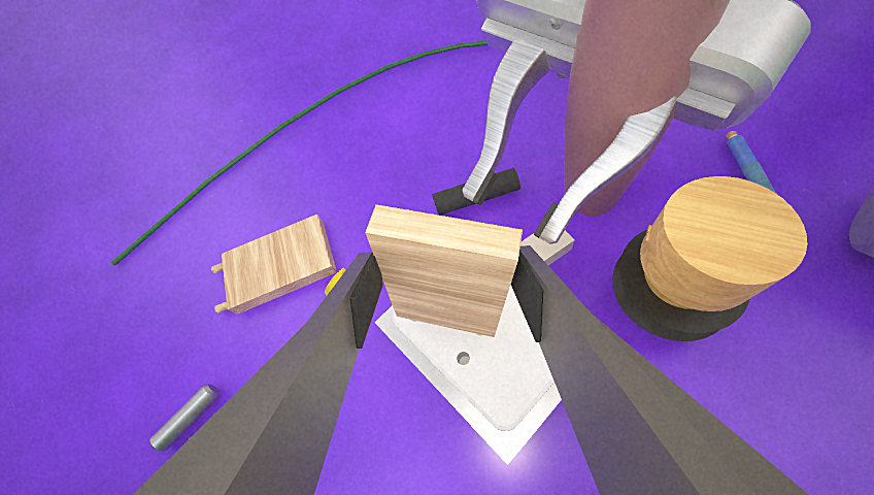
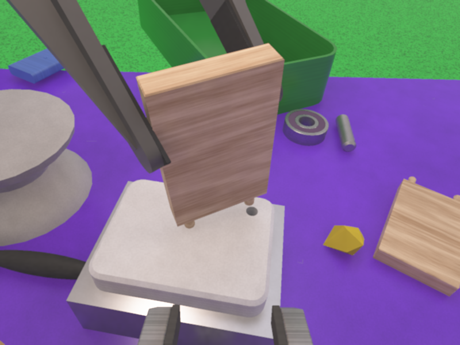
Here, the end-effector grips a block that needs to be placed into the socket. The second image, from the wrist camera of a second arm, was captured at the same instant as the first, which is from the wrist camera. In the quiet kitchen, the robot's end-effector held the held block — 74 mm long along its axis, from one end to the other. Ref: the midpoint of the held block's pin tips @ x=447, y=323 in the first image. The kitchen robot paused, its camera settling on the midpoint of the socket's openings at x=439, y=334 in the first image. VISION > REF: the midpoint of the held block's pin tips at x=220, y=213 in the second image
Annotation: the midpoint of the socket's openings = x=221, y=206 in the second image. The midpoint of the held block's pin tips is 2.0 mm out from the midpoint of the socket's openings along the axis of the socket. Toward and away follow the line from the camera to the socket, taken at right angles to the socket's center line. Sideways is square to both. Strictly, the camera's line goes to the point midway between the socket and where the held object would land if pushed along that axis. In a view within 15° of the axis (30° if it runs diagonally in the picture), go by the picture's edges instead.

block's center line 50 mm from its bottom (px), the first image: x=445, y=271
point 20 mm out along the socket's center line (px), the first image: x=431, y=321
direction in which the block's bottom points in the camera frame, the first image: [0.04, 0.50, 0.87]
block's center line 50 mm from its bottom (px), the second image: x=215, y=131
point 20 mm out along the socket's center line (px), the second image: x=223, y=175
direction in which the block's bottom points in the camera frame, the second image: [0.01, 0.63, 0.78]
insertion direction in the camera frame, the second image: [-0.07, 0.71, 0.70]
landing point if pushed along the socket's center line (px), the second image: x=219, y=215
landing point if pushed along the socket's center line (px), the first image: x=447, y=325
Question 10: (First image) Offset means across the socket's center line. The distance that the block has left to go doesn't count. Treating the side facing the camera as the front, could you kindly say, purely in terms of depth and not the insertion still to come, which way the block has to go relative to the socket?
Toward the front
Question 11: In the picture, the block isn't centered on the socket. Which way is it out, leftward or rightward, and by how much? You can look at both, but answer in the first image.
Rightward, 5.3 mm
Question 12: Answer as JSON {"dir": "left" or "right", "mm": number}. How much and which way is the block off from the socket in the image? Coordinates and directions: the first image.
{"dir": "right", "mm": 5.3}
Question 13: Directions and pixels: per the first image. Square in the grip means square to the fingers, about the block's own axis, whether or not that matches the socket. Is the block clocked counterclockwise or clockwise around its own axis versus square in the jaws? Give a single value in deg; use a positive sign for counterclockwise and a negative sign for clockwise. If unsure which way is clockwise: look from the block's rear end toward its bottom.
-15
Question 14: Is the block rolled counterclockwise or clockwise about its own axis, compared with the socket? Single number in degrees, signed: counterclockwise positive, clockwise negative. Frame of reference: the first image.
33
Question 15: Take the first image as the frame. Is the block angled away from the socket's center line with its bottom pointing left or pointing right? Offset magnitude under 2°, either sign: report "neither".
left
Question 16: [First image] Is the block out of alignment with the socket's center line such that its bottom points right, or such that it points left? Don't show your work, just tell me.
left
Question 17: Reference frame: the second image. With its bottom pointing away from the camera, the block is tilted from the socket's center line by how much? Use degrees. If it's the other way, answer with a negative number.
7
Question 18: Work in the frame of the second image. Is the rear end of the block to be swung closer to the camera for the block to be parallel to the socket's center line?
no
